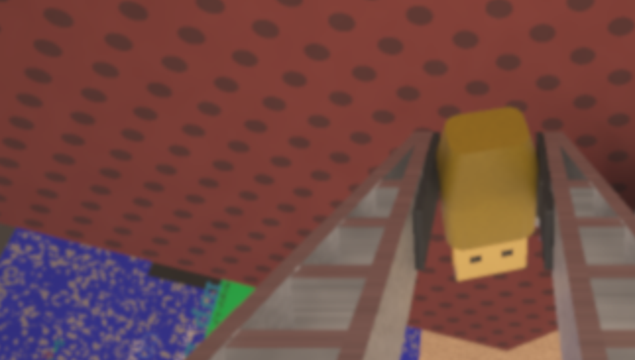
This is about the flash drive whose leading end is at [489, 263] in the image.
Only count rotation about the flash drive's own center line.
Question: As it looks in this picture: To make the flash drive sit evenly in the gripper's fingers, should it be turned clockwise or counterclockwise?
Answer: clockwise

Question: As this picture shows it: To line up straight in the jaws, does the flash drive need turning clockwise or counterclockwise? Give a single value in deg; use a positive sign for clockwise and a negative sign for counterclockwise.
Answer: 13
